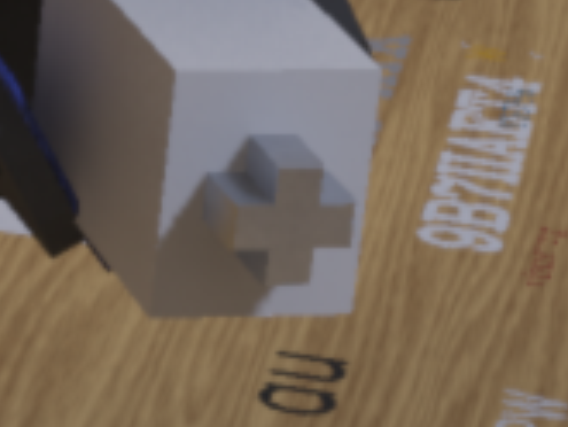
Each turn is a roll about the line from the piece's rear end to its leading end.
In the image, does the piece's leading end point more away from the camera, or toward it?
Toward
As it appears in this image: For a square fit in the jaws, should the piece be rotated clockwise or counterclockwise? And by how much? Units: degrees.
Counterclockwise, 32°
